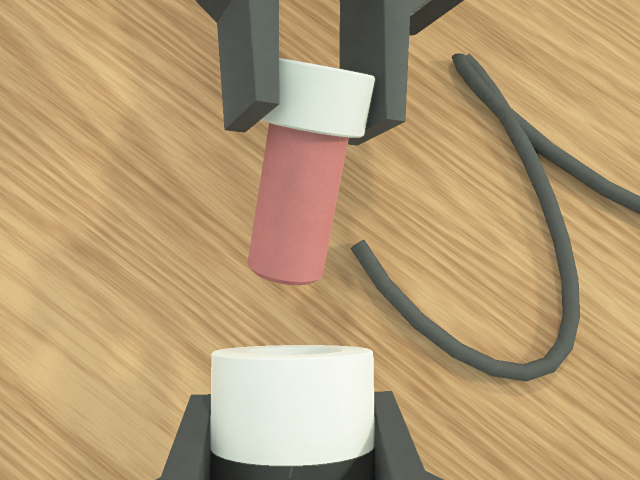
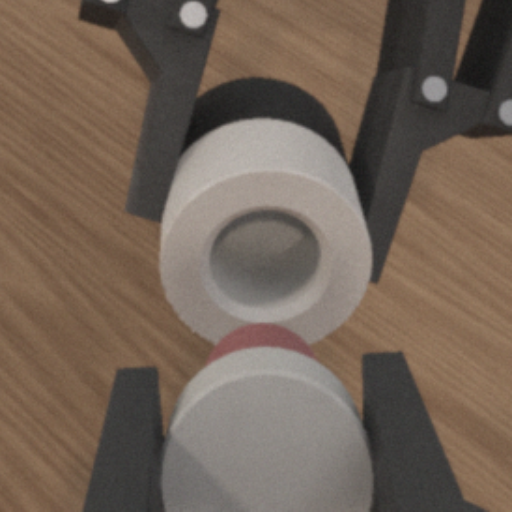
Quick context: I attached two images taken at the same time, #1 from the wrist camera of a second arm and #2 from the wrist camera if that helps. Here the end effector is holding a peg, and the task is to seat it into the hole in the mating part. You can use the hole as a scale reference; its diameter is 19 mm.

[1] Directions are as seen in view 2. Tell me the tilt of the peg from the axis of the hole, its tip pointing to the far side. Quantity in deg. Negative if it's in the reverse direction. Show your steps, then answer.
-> If it were straight, the peg would be seen about 36° from end-on
It's seen about 13° from end-on
Its rear end leans 36 - 13 = 23° to the near side, so its tip points to the far side
Answer: 23
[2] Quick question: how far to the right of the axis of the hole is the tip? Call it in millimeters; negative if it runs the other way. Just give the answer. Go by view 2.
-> -2.3
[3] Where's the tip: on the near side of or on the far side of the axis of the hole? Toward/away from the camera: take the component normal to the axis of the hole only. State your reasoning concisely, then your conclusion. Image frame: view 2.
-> View 2: tip at [262, 381], hole at [266, 265]
View 1: tip at [284, 273], hole at [292, 350]
Let g be the gap along the axis, d the offset away from view 2's camera, and s the offset to the right in view 2
s ≈ -2.3 mm
In view 2 it looks 17.4 mm out along the axis: 0.51 g + 0.86 d + 0.01 s = 17.4
In view 1 it looks 18.3 mm out along the axis: 1.0 g + 0.07 d - 0.03 s = 18.3
Solving: g = 17.5 mm, d = 9.9 mm
Answer: Far side
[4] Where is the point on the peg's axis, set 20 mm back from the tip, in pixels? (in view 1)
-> [298, 192]
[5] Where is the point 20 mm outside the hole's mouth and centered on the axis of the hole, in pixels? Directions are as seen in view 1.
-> [292, 260]
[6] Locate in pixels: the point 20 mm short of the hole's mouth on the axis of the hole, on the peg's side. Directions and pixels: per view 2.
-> [273, 334]
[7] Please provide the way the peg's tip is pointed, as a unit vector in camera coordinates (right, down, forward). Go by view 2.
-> [0.01, 0.05, 1.00]
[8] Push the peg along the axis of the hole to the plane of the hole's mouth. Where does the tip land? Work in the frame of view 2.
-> [256, 317]
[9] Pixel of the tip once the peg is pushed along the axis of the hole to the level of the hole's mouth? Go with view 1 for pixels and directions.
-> [284, 347]
